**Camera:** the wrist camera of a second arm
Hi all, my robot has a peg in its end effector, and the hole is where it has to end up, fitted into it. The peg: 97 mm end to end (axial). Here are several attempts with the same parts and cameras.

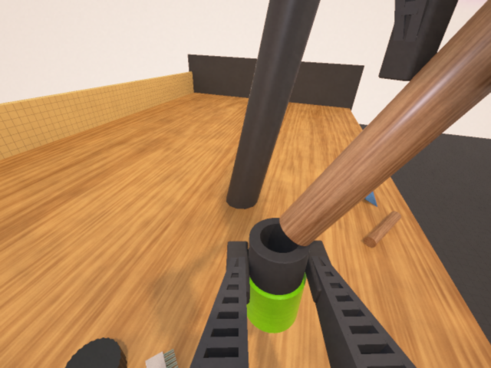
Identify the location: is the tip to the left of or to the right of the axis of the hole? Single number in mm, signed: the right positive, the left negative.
6.1

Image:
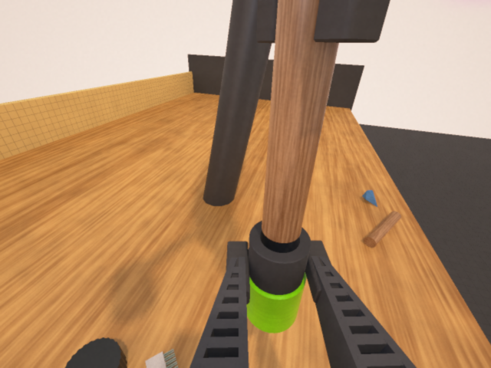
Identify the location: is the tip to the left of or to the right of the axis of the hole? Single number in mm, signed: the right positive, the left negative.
0.0
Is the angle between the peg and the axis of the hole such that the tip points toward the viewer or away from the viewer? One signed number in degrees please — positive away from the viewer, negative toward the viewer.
0

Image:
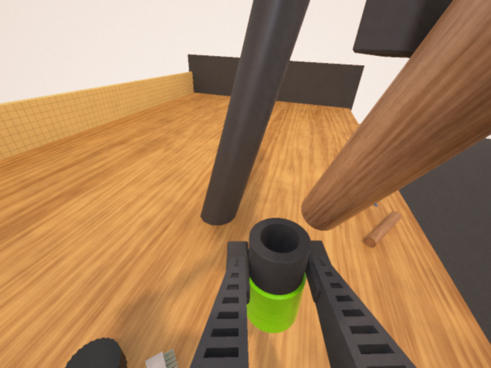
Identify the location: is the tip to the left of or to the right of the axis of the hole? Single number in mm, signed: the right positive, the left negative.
14.8
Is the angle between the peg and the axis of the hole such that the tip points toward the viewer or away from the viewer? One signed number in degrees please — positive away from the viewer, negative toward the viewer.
32

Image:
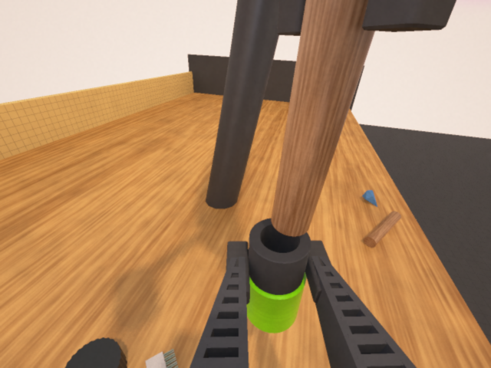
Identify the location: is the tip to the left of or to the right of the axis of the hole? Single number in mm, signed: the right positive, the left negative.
3.4
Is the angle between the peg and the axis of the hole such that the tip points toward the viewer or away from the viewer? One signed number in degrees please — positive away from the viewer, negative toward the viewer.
7

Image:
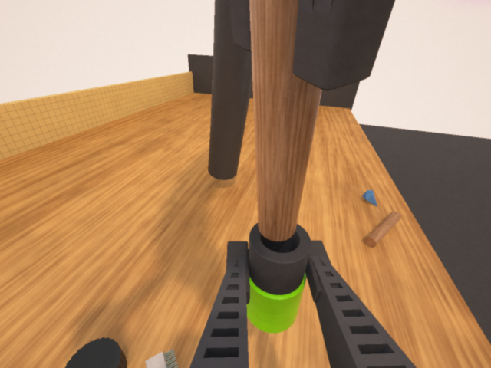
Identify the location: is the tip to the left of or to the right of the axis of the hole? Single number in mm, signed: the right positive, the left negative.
-2.0
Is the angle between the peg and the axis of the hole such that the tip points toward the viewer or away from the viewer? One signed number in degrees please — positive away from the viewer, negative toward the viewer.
15
